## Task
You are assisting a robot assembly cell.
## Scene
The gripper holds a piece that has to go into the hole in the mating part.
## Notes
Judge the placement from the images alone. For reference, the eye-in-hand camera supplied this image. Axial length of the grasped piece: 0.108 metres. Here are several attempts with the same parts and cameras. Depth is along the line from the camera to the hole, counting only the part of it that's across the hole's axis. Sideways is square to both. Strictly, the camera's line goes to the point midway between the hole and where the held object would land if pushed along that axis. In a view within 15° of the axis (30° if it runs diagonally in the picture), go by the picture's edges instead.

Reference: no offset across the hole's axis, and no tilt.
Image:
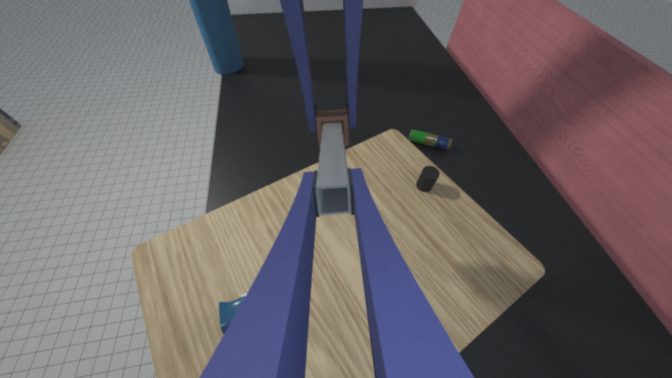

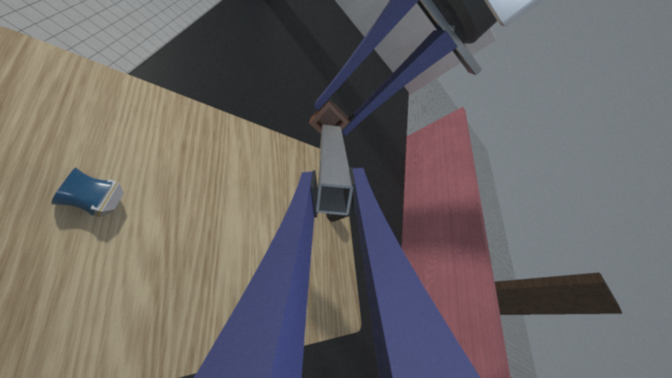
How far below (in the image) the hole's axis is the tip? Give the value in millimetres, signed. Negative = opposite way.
5
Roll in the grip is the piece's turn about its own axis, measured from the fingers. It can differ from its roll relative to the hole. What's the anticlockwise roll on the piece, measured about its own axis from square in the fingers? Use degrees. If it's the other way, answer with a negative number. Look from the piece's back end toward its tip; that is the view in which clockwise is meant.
-11
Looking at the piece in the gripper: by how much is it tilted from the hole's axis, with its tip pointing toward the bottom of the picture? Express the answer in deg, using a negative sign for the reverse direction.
0
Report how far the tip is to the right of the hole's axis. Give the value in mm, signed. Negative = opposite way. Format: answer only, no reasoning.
1
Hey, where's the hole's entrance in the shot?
(329,123)

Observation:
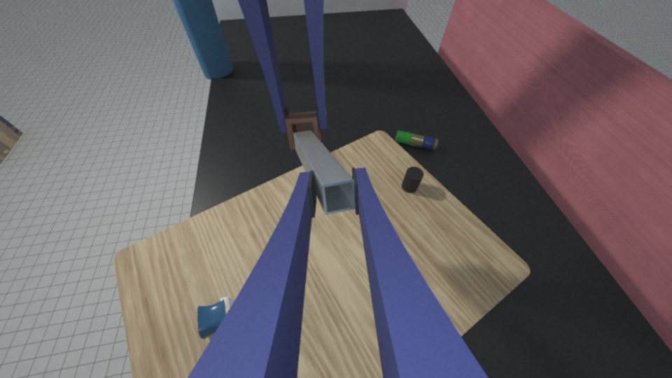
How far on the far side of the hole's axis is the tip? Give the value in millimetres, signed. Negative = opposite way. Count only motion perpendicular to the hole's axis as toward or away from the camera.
5
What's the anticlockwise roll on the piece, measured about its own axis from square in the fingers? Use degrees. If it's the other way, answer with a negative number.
0
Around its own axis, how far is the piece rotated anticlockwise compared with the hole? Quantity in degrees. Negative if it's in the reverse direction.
-1
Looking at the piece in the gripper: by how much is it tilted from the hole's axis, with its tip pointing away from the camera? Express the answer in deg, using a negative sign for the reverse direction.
8
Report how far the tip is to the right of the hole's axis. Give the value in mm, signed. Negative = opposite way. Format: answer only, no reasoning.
2
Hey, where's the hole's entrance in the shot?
(303,133)

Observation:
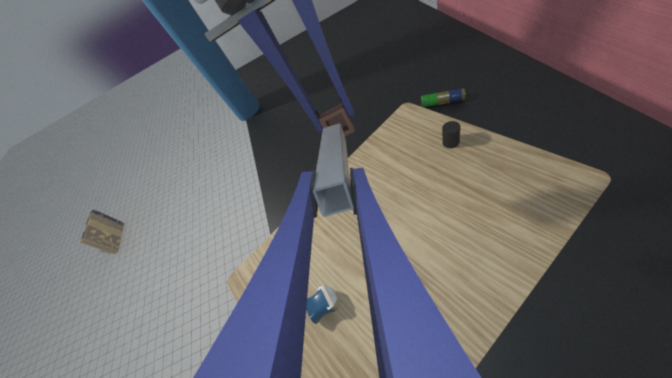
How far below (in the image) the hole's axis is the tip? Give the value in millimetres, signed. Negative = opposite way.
-2
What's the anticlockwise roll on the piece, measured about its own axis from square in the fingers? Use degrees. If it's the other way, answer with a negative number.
13
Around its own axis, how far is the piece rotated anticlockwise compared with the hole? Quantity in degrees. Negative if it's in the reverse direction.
-10
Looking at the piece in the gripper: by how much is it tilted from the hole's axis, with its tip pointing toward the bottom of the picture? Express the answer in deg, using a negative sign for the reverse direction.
0
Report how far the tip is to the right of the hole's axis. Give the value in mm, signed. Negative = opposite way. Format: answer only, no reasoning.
-3
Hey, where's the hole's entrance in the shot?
(337,125)

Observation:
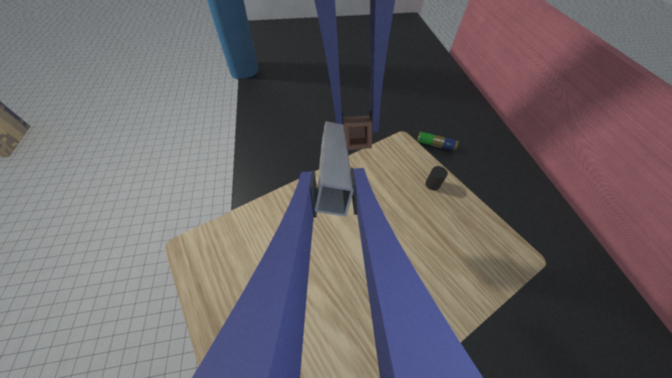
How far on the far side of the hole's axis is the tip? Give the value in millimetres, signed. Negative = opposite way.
-15
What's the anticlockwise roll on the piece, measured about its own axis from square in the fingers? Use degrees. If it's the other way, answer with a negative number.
-16
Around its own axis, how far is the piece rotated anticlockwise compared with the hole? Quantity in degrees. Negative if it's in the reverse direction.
-16
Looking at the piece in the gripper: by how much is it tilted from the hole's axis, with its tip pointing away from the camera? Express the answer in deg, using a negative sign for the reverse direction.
0
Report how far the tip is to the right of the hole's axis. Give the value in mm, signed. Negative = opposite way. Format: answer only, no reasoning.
-21
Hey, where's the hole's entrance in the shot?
(358,136)
